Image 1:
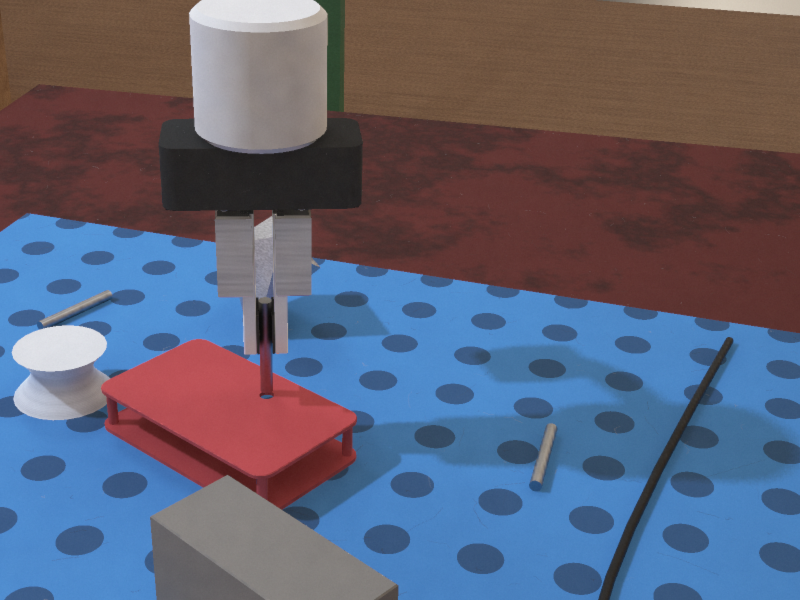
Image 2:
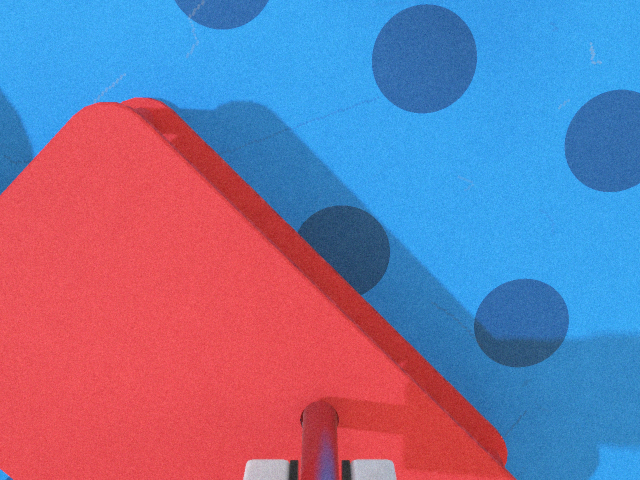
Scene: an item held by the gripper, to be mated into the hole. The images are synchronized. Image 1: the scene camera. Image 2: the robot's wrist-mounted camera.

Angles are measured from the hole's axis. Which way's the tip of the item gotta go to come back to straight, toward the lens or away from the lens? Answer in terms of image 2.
Away
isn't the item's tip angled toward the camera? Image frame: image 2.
yes
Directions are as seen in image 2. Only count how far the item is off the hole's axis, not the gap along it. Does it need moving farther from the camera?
Yes.
